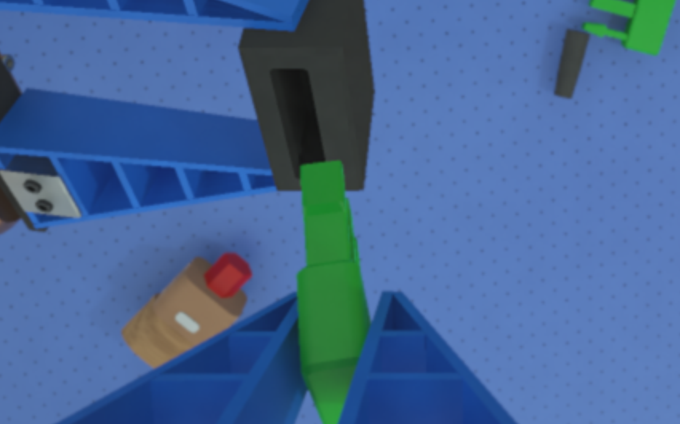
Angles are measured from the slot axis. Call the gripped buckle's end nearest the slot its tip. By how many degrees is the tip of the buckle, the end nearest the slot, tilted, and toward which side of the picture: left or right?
10.6° to the left
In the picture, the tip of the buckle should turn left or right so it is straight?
right
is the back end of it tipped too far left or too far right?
right
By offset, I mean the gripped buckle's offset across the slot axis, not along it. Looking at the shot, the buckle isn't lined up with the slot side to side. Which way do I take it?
Left
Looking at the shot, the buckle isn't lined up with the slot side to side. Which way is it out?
Right
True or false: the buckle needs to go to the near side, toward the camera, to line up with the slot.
False
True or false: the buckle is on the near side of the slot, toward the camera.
True
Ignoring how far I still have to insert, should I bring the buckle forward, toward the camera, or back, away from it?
I should bring it back.
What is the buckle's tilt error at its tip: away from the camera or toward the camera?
The tip is off by 3.6° toward the camera.
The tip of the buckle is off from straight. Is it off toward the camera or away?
toward
